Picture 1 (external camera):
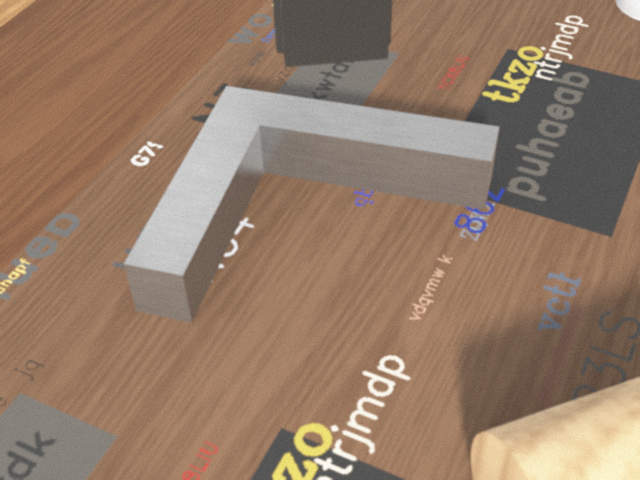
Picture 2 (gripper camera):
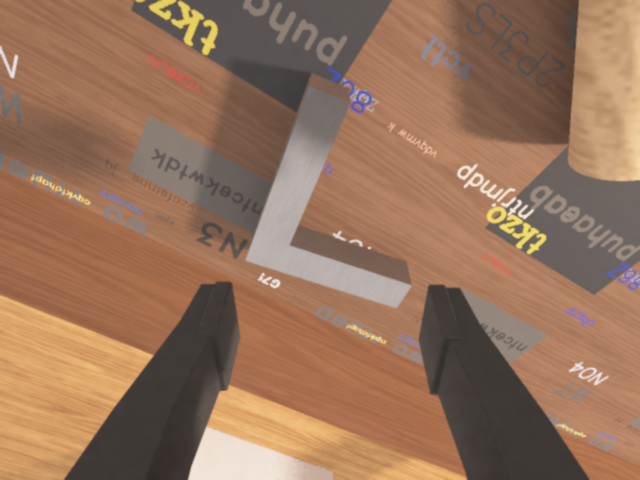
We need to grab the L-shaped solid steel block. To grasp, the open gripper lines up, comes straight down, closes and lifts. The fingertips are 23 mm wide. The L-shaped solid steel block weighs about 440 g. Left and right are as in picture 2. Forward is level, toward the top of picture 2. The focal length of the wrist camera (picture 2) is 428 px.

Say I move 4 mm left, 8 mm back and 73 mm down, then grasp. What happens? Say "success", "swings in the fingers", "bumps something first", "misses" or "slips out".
bumps something first

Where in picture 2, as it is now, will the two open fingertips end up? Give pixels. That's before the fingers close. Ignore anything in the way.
(258, 217) and (386, 218)

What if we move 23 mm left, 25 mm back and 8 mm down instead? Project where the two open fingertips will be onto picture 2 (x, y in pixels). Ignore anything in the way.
(189, 342) and (351, 345)

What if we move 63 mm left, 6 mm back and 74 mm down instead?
(139, 211) and (266, 213)

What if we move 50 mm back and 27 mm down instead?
(259, 348) and (397, 351)

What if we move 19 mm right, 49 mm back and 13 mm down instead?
(299, 373) and (447, 375)

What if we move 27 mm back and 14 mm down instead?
(250, 334) and (407, 336)

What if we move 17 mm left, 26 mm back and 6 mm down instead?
(202, 347) and (365, 350)

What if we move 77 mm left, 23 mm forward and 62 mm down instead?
(81, 167) and (226, 168)

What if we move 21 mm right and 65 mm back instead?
(302, 422) and (451, 425)
